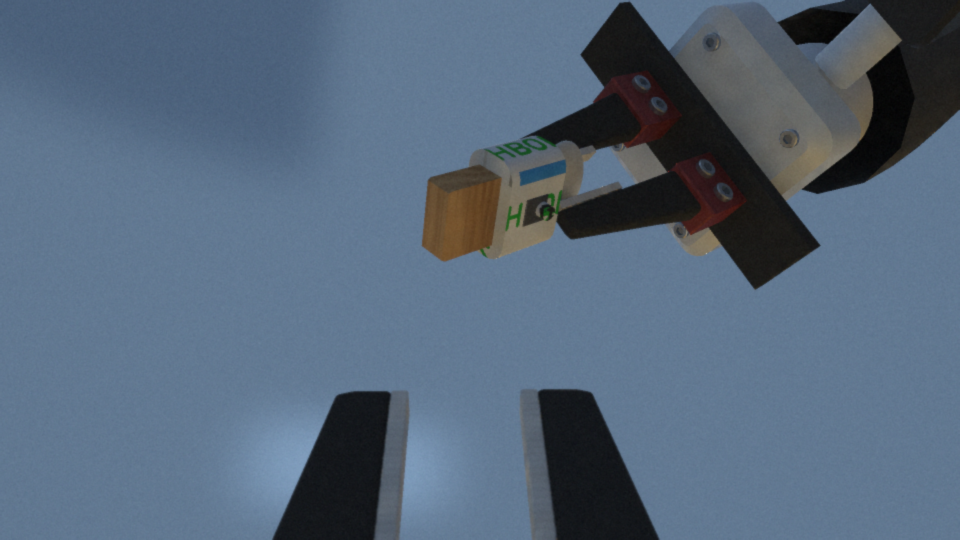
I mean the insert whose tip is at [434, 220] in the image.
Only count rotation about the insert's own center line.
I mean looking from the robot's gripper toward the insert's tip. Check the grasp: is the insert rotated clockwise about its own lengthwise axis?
yes
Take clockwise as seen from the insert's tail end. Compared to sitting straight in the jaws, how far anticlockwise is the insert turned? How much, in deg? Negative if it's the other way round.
-29.3
